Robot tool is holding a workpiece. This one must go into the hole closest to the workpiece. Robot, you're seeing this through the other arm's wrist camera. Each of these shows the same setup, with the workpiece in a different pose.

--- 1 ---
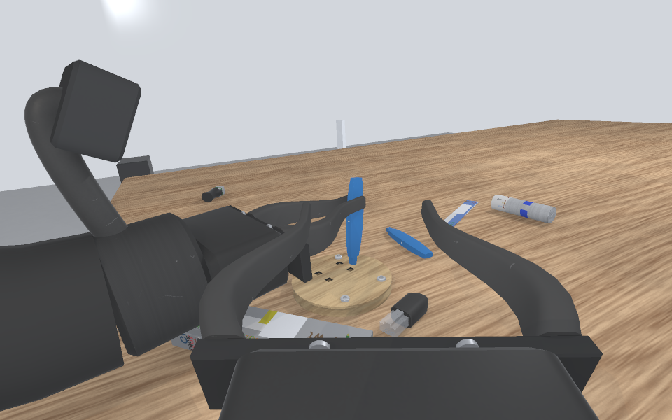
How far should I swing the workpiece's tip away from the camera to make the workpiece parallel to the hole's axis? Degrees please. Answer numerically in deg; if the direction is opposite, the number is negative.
8
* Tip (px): (352, 264)
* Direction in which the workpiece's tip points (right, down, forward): [-0.03, 0.98, 0.19]

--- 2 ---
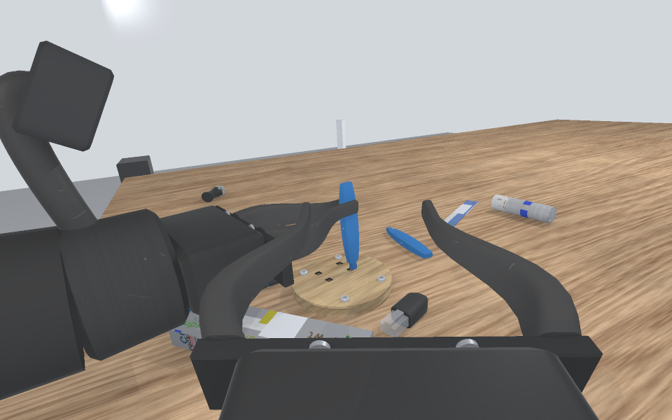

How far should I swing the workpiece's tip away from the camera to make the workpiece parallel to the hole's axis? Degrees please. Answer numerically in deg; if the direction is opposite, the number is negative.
2
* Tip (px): (353, 268)
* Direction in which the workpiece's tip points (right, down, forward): [0.09, 0.95, 0.29]

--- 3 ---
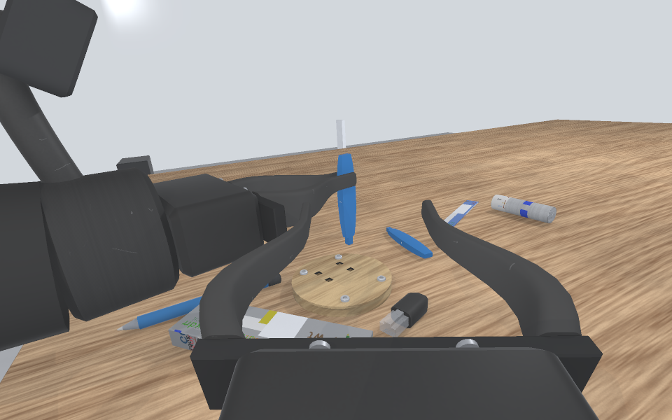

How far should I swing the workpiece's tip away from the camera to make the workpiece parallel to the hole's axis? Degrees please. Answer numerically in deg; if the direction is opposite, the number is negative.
0
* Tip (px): (349, 243)
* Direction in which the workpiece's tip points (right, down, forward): [0.06, 0.94, 0.33]

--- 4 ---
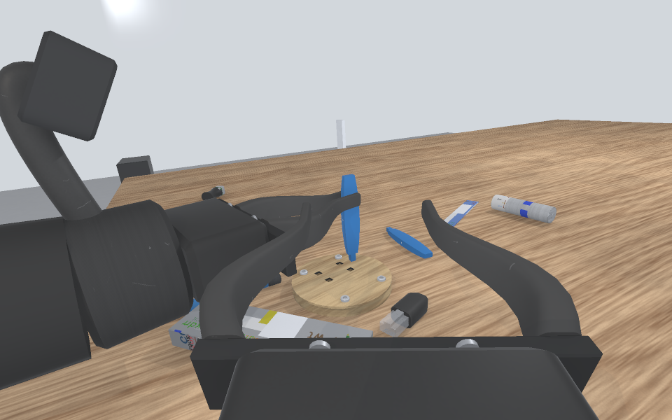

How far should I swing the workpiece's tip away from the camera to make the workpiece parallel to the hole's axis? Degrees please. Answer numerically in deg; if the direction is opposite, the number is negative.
0
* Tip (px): (352, 260)
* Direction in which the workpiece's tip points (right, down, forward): [0.06, 0.94, 0.33]

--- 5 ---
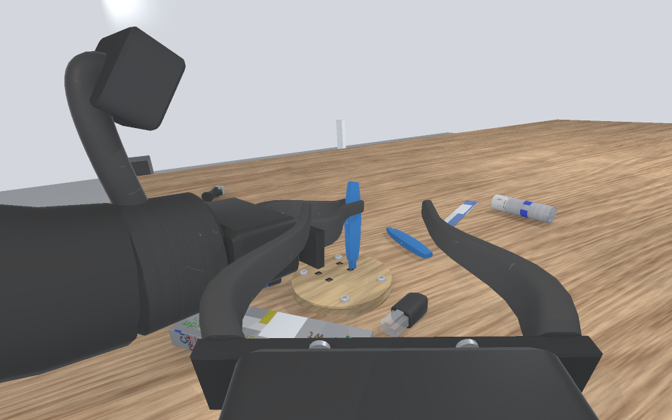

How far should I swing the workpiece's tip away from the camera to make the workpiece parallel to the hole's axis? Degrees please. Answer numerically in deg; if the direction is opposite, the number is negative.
25
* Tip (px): (352, 268)
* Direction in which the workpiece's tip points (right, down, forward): [-0.02, 0.99, -0.11]

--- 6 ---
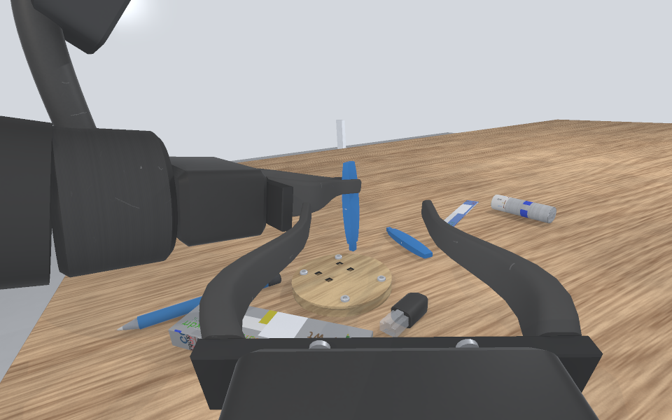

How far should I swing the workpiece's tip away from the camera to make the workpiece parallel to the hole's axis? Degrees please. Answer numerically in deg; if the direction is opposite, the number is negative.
0
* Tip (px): (352, 250)
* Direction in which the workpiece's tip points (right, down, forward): [0.06, 0.94, 0.33]

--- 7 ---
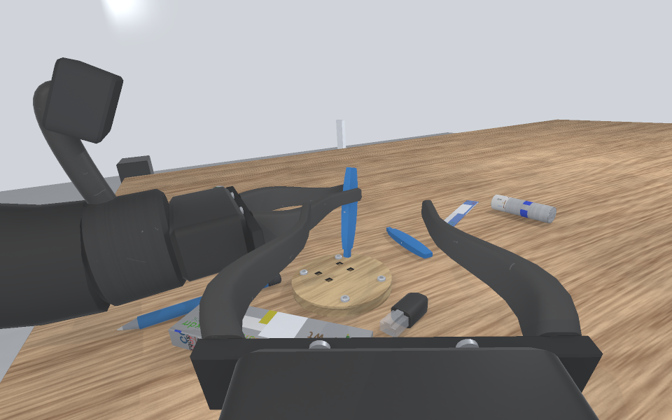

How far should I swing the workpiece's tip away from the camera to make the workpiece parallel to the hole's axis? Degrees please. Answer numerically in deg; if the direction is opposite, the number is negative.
13
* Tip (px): (347, 257)
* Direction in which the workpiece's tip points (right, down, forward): [-0.04, 0.99, 0.10]

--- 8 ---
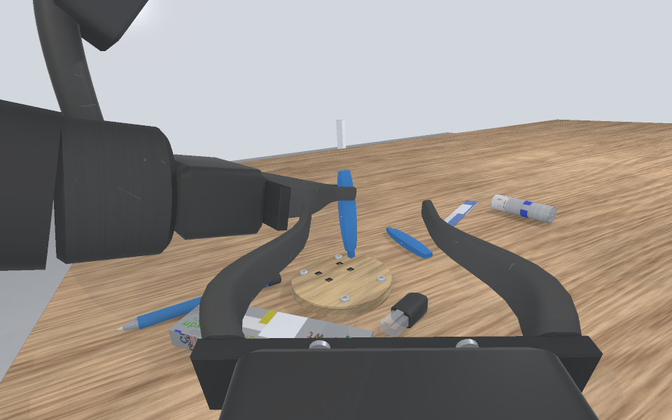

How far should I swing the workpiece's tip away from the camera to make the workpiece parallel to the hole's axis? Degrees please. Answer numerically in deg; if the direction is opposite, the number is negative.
2
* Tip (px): (351, 257)
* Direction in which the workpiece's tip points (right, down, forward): [0.09, 0.95, 0.29]
